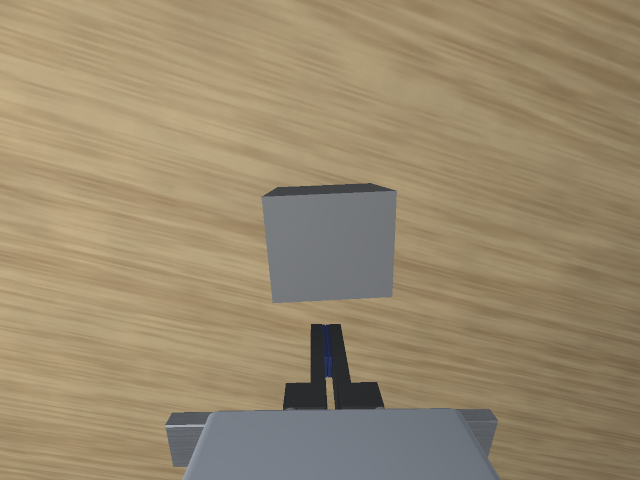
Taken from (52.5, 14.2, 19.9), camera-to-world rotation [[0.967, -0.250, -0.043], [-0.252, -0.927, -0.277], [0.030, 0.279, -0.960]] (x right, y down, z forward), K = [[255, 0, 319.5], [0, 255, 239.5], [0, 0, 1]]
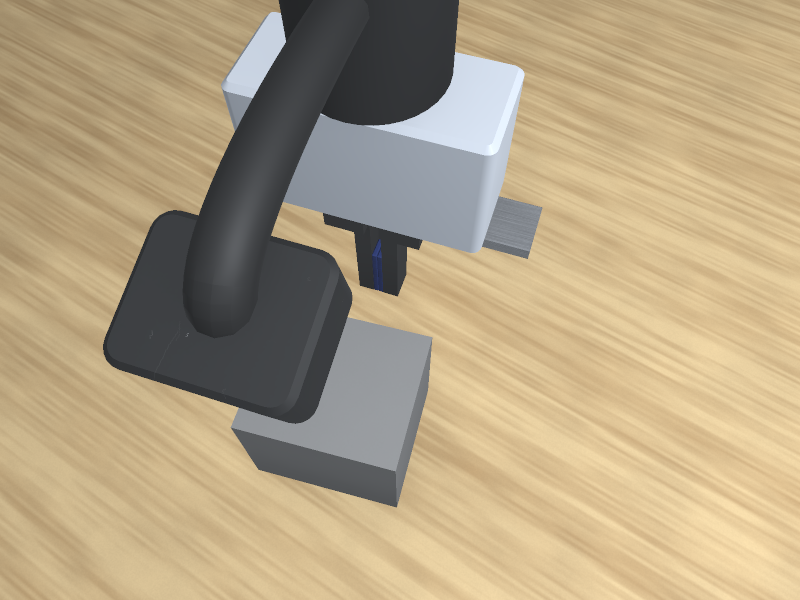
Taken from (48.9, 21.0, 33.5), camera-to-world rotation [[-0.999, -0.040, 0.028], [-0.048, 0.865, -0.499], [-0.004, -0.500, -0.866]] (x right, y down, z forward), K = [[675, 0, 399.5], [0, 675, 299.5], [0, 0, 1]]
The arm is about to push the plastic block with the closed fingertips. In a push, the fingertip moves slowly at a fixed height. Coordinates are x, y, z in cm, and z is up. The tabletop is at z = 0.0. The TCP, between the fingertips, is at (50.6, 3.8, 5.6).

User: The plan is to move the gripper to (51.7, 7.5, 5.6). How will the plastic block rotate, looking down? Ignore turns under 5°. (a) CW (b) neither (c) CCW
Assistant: b

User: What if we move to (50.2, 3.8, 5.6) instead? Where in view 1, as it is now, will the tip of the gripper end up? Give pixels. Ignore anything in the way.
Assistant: (319, 334)
